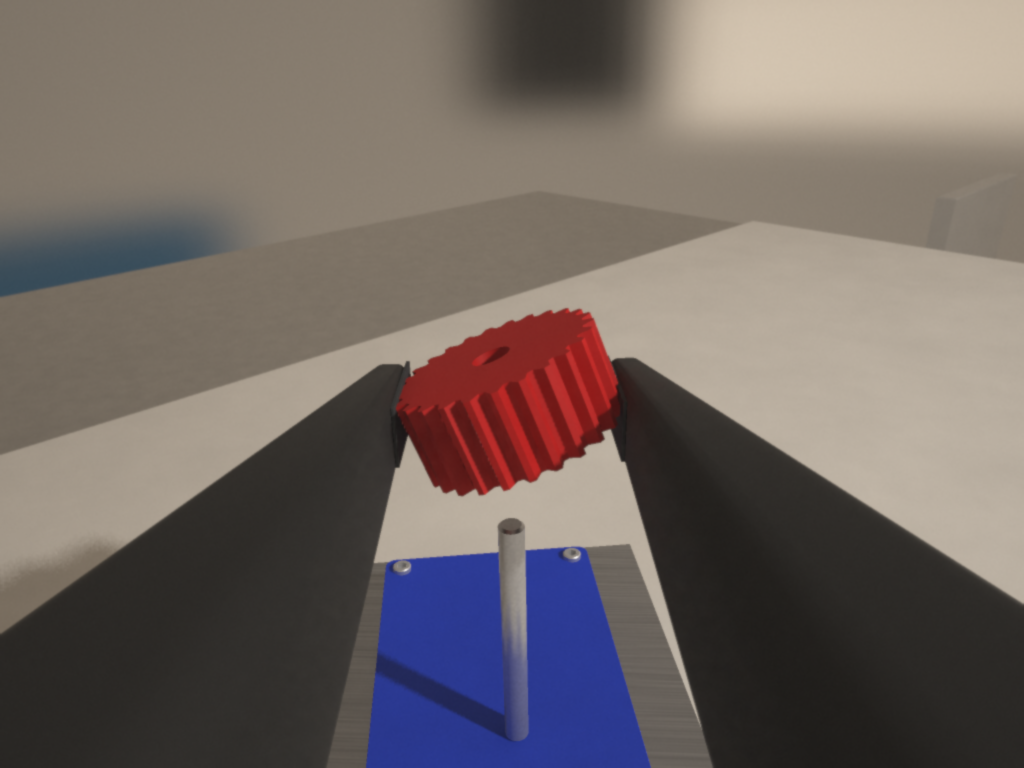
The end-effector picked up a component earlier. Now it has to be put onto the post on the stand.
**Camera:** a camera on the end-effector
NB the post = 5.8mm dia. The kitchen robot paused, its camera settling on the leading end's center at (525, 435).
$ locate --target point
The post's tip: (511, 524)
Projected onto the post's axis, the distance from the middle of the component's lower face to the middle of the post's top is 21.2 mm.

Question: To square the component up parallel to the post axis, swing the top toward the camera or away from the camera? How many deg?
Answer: toward, 4°
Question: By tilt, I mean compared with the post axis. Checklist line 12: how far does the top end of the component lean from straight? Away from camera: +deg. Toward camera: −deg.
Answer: 4°
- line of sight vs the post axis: 55°
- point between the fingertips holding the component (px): (508, 384)
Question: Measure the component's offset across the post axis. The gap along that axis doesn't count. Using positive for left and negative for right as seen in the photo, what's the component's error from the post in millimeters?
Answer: -3 mm
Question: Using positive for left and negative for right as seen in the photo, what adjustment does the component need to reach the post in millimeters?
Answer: +3 mm
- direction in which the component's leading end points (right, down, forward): [0.38, 0.87, 0.33]
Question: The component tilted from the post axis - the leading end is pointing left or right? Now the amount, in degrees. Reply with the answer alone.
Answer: right, 21°
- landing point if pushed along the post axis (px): (526, 523)
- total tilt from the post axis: 21°
